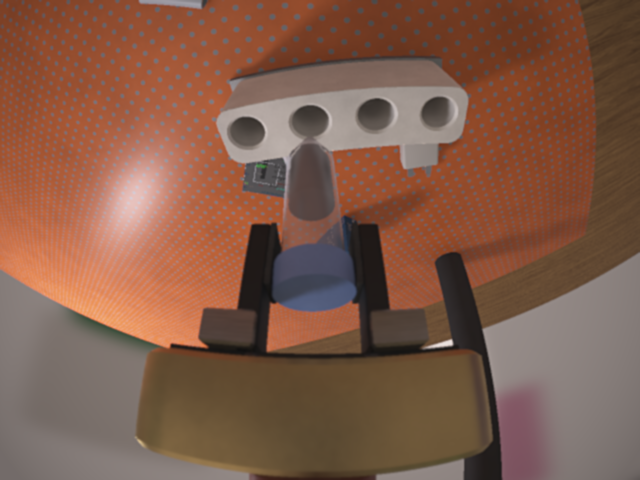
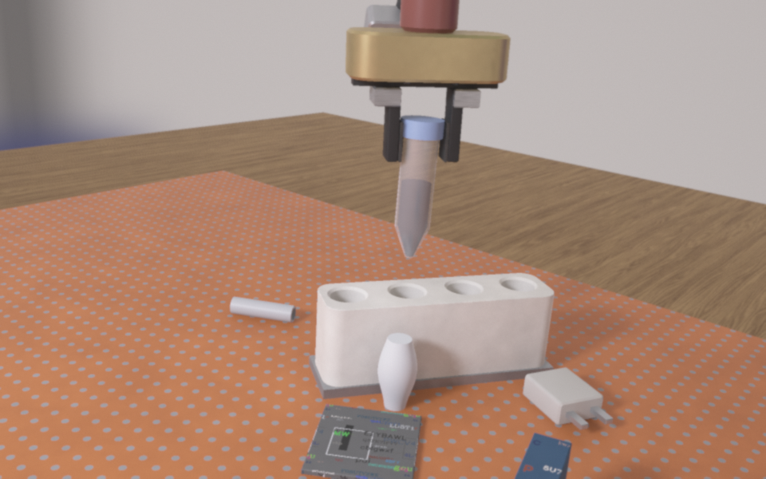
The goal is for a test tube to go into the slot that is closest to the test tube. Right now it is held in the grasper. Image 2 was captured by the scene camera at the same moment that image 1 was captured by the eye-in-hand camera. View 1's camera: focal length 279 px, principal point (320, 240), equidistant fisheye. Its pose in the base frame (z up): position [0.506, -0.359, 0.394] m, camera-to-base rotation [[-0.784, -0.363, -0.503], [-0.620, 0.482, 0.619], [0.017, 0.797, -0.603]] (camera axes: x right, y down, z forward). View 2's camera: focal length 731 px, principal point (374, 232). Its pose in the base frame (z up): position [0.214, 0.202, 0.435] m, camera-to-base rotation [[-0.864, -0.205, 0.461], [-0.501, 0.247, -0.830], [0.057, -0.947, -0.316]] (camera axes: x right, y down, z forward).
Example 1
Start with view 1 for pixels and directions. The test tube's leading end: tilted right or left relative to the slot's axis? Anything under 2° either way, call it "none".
none

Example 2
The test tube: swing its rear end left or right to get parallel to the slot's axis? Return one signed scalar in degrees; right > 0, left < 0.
-1.3

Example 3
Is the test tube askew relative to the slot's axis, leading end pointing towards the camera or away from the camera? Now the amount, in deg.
0.7° away

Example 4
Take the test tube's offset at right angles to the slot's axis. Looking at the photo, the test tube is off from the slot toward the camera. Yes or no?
Yes

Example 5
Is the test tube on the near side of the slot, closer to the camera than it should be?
Yes
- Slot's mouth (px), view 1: (310, 122)
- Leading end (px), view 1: (309, 140)
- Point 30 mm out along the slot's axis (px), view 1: (309, 144)
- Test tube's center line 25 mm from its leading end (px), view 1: (310, 163)
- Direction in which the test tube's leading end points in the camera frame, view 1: [-0.04, -0.79, 0.61]
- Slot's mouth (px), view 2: (407, 290)
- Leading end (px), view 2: (409, 256)
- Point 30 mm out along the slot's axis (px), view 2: (409, 254)
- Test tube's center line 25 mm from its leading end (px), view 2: (412, 225)
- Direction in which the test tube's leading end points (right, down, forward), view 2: [-0.08, 0.95, 0.30]
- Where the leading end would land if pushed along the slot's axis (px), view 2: (406, 289)
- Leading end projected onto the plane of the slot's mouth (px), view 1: (310, 120)
